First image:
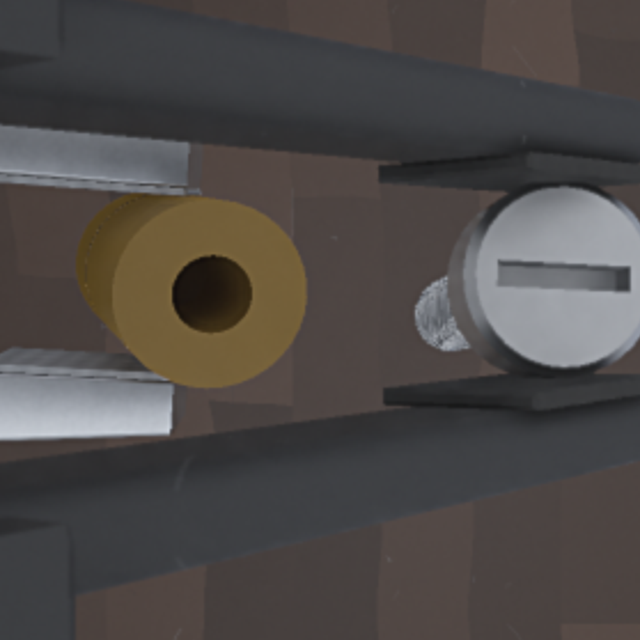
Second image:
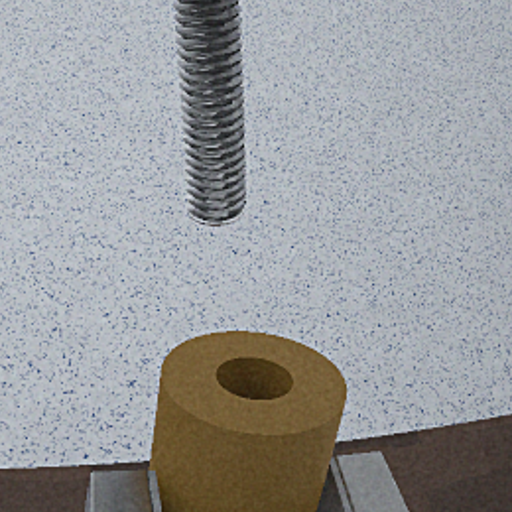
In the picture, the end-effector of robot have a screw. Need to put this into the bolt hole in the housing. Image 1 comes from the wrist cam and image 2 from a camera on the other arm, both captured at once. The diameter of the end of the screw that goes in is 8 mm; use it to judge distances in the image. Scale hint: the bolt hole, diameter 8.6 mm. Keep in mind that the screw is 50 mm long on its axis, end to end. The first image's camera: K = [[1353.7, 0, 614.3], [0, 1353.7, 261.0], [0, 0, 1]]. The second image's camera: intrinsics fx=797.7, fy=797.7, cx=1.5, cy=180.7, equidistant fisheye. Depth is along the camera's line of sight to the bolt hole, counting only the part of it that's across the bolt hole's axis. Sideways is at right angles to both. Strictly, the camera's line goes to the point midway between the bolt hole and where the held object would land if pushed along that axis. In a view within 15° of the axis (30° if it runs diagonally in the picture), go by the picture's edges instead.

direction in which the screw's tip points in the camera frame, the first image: [-0.29, 0.10, 0.95]
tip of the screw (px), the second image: [216, 210]
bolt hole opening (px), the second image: [254, 377]

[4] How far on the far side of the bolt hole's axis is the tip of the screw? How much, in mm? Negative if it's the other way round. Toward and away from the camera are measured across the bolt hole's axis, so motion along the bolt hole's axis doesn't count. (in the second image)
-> 22.7

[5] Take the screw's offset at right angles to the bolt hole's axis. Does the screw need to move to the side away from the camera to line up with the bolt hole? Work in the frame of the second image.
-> No

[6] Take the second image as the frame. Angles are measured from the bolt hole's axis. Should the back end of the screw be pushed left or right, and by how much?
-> Right, 5.4°

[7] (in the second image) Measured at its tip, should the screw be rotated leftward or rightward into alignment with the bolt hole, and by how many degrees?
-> Leftward, 5.4°
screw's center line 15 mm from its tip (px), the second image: [212, 105]

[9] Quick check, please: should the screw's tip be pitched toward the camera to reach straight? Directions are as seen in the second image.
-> Yes
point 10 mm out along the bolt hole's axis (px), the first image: [229, 303]
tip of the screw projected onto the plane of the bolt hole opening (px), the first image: [420, 306]
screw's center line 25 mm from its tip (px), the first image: [495, 299]
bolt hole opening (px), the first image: [212, 294]
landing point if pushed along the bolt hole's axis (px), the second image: [208, 281]
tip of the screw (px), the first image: [449, 315]
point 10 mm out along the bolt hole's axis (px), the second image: [268, 296]

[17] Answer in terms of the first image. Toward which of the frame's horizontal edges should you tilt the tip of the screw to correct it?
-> Toward the top edge

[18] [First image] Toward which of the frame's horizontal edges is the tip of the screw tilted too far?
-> Toward the bottom edge
